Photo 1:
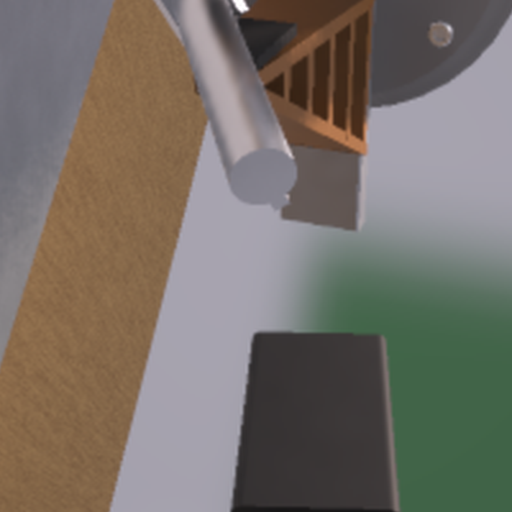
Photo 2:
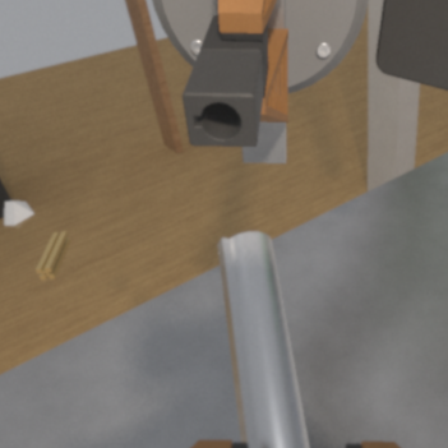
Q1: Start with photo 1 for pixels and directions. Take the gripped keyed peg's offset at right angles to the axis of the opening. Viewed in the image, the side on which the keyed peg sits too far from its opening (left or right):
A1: Left

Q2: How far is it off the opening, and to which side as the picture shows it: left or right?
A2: 7.4 mm to the left

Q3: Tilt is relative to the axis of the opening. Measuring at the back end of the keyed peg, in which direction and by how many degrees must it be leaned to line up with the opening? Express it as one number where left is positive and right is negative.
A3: -16°

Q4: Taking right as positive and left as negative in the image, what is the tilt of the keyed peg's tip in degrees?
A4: 16°

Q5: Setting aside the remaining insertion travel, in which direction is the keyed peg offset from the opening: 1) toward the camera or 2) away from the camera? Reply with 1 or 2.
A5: 1

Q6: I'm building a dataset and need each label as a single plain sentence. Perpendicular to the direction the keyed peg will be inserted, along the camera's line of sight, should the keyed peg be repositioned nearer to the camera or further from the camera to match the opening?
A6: It should be repositioned further from the camera.

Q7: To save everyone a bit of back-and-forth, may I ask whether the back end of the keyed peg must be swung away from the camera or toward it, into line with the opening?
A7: Away
